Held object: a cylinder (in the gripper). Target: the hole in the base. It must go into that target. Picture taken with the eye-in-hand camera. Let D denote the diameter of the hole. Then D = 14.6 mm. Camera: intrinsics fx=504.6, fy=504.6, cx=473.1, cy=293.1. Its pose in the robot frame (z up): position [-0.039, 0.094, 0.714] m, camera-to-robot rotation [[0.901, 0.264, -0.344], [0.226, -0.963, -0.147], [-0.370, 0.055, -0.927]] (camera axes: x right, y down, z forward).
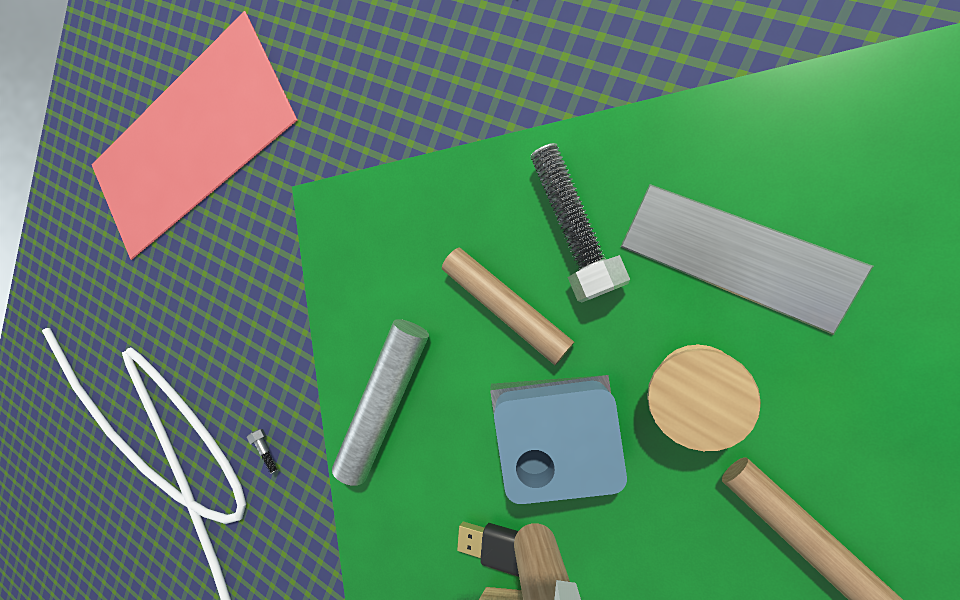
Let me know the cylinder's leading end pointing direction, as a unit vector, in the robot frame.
[-0.36, -0.13, -0.92]
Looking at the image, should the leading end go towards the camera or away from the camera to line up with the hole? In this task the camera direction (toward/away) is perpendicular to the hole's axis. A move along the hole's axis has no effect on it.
towards
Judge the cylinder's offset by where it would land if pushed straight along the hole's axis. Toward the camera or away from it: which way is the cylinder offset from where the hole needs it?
Away
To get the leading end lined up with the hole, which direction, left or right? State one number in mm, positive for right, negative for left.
2.1
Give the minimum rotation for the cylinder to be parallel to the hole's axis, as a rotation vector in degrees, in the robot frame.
[1, -5, 0]
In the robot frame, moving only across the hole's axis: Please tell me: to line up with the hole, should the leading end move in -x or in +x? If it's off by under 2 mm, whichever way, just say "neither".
neither
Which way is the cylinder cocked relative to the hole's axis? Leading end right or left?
left
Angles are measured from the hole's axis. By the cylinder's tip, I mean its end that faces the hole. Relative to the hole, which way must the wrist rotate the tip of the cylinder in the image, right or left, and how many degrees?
Right, 6 degrees
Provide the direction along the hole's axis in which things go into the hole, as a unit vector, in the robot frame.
[-0.27, -0.11, -0.96]
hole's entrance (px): (535, 468)
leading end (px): (534, 544)
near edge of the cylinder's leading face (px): (533, 523)
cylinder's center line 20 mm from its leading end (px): (545, 584)
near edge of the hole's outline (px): (533, 449)
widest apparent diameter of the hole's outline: 39 px
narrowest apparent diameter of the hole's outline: 38 px
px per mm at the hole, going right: 2.7
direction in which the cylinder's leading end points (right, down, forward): [-0.01, -0.02, 1.00]
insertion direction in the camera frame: [0.09, -0.01, 1.00]
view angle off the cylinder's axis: 28°
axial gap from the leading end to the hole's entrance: 41.9 mm
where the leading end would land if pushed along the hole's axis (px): (531, 488)
